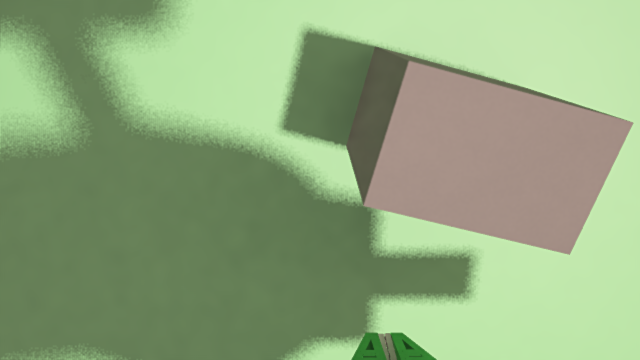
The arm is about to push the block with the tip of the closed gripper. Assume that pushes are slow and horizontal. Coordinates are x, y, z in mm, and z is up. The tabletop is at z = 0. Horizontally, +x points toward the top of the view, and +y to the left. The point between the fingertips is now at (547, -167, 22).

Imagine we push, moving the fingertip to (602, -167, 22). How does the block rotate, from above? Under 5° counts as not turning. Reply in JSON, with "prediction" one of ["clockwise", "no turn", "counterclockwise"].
{"prediction": "clockwise"}
